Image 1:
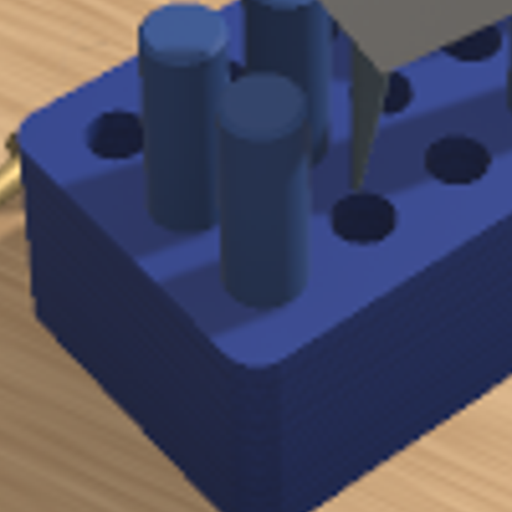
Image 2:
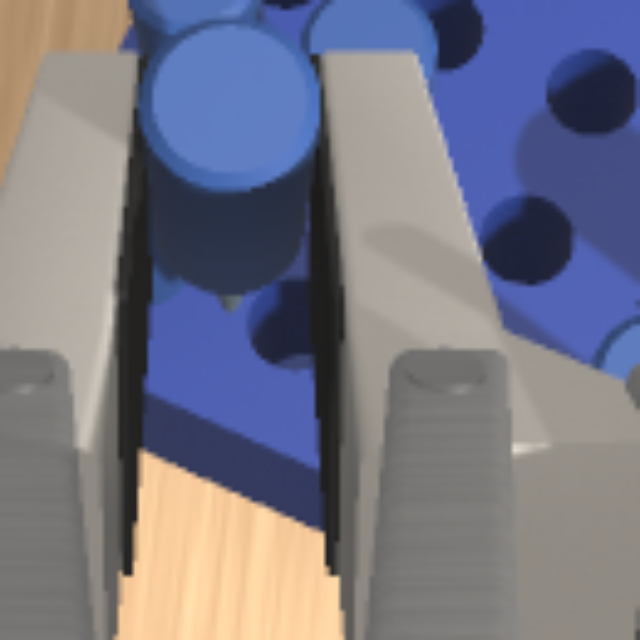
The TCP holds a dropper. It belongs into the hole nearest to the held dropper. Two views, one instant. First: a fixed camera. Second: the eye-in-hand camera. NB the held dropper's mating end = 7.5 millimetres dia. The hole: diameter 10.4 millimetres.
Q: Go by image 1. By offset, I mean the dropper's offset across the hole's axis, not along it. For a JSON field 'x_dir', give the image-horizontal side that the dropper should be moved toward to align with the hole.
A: right
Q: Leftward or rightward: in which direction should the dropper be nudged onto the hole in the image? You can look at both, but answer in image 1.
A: Rightward
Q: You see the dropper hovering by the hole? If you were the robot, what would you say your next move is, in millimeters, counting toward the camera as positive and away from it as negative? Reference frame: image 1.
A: -6.3 mm
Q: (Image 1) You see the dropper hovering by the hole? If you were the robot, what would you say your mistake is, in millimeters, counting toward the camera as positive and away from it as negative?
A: +6.3 mm
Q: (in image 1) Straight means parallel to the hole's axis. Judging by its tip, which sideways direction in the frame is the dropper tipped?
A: Left
